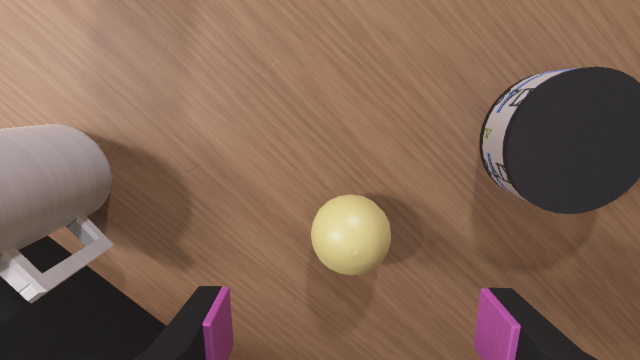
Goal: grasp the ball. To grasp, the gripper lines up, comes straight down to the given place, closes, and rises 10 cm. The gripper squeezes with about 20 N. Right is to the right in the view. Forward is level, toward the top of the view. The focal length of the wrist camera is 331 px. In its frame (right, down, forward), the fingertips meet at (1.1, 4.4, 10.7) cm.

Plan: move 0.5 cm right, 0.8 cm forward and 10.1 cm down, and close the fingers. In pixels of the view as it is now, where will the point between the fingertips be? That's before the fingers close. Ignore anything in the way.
(348, 199)

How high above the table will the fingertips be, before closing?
3.2 cm

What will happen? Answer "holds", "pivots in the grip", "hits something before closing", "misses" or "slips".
slips

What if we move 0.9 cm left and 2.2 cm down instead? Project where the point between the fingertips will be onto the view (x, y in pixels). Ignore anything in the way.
(325, 280)
